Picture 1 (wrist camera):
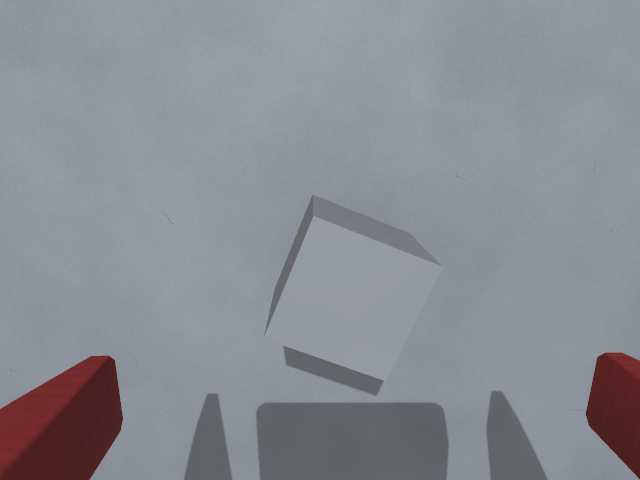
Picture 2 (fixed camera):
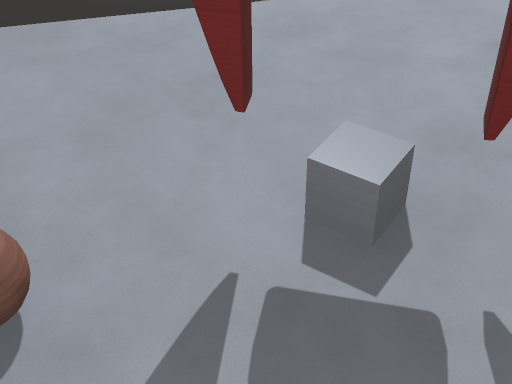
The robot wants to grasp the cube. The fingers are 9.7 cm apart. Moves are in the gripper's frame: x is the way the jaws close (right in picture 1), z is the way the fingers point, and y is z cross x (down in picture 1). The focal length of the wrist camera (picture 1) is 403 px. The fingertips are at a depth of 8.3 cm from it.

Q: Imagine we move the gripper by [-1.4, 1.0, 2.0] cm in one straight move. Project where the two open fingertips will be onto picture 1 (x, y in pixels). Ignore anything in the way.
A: [102, 376] and [479, 373]

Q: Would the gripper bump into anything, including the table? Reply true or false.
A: false

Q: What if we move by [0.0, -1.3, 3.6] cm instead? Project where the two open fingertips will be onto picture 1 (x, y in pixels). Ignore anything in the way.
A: [171, 271] and [515, 270]

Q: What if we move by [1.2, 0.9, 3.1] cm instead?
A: [217, 348] and [554, 346]

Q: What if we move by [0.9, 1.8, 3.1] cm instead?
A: [205, 378] and [538, 375]

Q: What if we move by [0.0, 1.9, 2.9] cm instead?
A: [174, 384] and [511, 381]

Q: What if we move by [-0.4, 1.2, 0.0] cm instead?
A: [108, 438] and [565, 433]
